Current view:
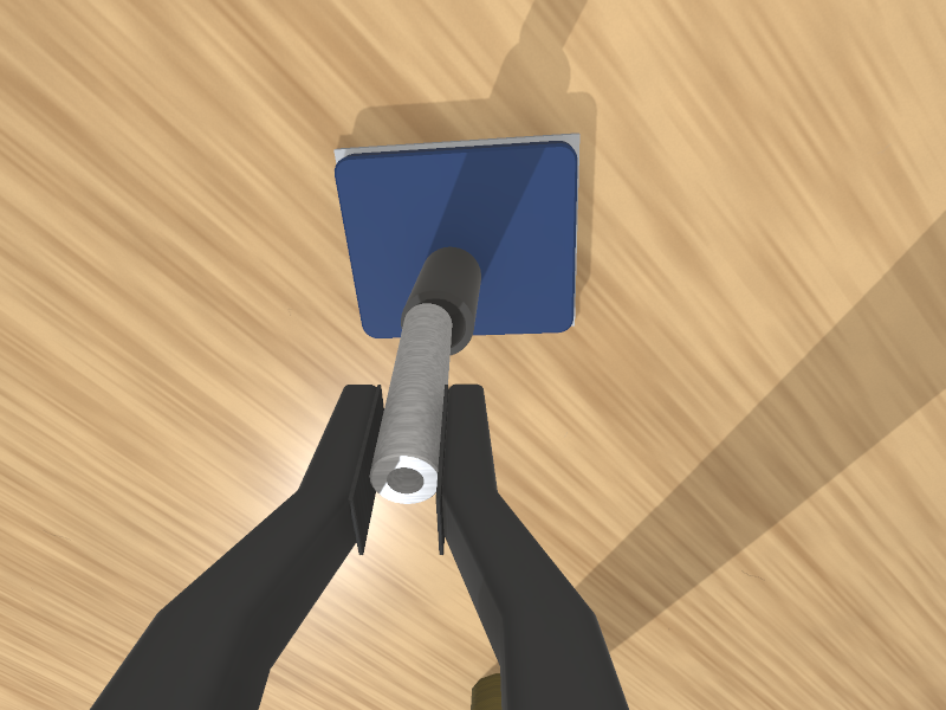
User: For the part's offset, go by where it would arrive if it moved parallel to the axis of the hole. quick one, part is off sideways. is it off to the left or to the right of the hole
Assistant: to the left
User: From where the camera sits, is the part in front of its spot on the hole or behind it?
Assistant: in front
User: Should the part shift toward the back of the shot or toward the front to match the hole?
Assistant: Toward the back
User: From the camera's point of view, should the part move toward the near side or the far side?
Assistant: Toward the far side.
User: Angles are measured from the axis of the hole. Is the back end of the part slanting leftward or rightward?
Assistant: It slants rightward.
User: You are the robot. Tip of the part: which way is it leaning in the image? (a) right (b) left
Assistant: b
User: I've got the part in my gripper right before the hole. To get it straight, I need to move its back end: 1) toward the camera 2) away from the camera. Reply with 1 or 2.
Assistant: 1
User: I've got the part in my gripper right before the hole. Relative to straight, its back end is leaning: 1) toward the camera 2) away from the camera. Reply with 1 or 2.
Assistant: 2
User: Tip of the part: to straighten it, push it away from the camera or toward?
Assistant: Away
